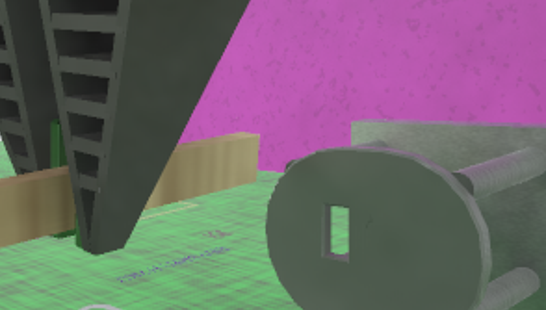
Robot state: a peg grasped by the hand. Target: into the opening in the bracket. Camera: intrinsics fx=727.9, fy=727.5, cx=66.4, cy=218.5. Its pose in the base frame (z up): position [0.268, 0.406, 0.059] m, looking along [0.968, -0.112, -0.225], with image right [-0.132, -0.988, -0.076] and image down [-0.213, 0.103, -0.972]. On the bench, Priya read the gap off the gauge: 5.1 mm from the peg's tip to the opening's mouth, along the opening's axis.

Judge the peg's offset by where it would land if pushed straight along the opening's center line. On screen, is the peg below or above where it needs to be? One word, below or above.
above
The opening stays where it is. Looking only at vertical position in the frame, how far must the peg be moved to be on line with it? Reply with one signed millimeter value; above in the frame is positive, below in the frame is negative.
-16.4 mm
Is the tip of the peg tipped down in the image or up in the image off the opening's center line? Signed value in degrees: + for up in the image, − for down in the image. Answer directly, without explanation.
0.0
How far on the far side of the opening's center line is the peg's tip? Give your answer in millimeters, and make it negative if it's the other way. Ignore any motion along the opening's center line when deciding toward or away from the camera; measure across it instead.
+8.3
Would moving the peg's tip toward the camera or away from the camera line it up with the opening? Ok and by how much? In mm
8.3 mm toward
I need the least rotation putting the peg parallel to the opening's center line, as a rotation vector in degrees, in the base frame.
[0, 0, 0]
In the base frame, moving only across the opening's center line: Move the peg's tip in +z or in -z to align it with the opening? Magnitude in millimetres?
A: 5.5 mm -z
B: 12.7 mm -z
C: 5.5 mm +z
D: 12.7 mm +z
B
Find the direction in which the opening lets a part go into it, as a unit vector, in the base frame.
[0.50, -0.87, 0.00]
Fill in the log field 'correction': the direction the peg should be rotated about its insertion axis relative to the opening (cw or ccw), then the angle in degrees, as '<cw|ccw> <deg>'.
ccw 6.2
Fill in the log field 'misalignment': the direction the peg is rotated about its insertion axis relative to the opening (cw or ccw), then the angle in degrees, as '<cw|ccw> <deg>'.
cw 6.2
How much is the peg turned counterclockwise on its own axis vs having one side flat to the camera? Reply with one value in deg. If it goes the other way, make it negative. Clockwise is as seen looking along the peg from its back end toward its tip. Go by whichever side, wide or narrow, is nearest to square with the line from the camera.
-20.2
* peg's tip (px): (249, 156)
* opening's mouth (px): (335, 232)
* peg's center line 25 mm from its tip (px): (145, 180)
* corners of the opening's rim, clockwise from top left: (323, 205), (347, 208), (346, 259), (323, 255)
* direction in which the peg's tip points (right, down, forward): [0.79, -0.20, 0.58]
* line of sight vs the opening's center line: 35.4 deg
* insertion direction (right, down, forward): [0.79, -0.20, 0.58]
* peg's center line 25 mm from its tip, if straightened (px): (145, 180)
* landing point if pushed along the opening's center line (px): (268, 152)
